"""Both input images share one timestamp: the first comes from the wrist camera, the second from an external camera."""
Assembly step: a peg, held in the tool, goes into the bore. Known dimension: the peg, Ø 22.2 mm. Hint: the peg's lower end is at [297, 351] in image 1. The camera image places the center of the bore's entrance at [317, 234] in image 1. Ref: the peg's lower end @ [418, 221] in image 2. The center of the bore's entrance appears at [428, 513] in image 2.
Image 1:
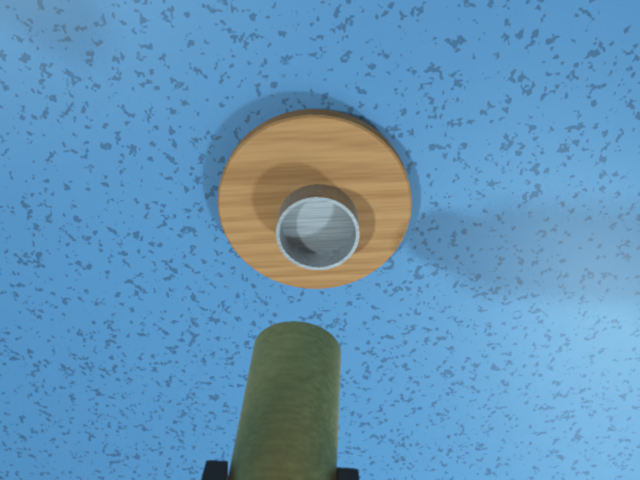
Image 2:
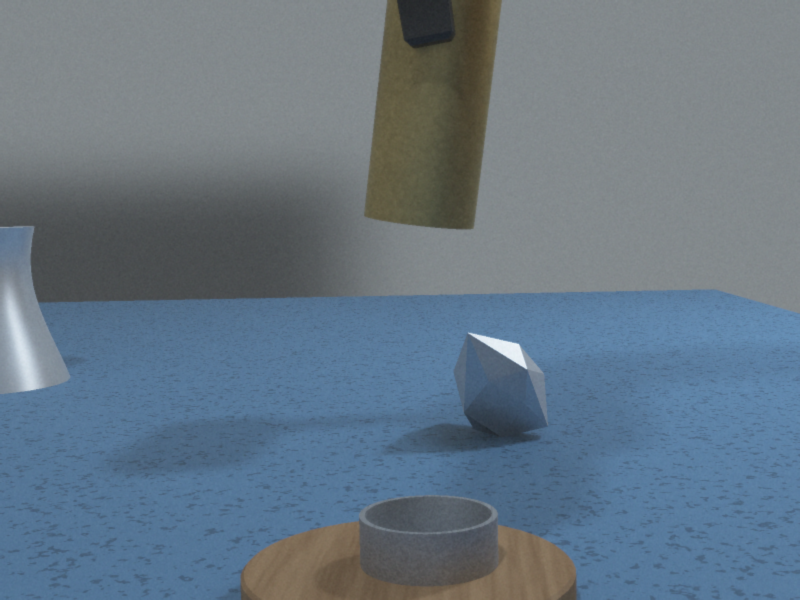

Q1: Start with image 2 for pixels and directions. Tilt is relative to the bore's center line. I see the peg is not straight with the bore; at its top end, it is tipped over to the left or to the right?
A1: It is tipped to the right.
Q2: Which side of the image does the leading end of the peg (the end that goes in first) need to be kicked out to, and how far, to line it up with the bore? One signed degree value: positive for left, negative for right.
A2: -8°
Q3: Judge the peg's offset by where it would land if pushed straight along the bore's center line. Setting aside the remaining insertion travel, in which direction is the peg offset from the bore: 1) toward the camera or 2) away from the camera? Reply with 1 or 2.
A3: 1
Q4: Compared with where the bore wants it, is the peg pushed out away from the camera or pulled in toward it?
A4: Pulled in
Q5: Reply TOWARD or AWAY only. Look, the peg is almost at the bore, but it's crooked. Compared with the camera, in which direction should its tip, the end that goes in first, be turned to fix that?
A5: TOWARD
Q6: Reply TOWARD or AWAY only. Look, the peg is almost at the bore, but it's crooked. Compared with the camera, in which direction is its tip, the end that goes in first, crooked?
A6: AWAY
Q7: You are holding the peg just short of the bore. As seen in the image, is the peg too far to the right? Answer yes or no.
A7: No
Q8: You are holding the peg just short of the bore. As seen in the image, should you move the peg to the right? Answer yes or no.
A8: Yes
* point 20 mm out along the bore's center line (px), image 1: [316, 266]
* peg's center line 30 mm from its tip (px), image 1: [284, 461]
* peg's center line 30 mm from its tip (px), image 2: [436, 69]
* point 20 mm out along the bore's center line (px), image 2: [426, 418]
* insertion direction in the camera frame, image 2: [0.02, 1.00, 0.09]
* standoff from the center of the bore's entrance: 60.8 mm
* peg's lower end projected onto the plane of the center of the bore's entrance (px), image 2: [424, 519]
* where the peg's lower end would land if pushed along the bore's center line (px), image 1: [305, 234]
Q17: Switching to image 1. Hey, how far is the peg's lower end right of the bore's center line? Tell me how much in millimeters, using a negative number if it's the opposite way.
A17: -4.2
